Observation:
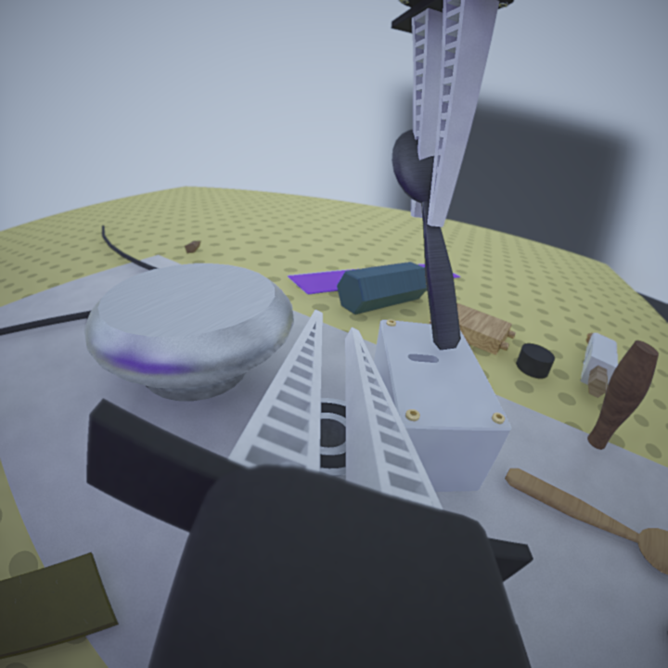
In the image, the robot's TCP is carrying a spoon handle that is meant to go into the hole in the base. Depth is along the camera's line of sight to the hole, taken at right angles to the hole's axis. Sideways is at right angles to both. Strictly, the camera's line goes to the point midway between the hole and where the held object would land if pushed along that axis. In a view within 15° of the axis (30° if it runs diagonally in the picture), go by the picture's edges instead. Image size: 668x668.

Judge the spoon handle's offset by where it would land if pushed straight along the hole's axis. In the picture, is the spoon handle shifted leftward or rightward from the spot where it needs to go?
It's shifted rightward.

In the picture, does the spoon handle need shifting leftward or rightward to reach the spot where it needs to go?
It needs shifting leftward.

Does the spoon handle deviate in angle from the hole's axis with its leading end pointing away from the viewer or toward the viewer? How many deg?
23° toward

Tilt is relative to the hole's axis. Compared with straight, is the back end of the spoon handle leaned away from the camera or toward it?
Away from the camera

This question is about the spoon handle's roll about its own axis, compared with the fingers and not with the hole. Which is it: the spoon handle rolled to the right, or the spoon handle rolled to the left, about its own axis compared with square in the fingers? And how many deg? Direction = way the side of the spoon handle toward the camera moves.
14° left

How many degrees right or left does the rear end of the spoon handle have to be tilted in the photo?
21° right.

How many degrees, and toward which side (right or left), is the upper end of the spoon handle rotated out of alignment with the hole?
21° to the left

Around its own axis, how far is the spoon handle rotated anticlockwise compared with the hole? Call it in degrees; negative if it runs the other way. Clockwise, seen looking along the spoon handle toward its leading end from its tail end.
0

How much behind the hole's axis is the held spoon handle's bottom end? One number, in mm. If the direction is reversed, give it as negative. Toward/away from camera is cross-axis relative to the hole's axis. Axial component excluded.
4
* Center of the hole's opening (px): [423, 358]
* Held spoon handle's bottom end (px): [448, 349]
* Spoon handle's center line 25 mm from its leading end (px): [441, 295]
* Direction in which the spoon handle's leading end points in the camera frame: [0.12, 0.99, 0.02]
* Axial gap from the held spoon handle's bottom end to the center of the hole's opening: 6 mm
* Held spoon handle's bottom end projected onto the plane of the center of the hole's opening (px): [445, 359]
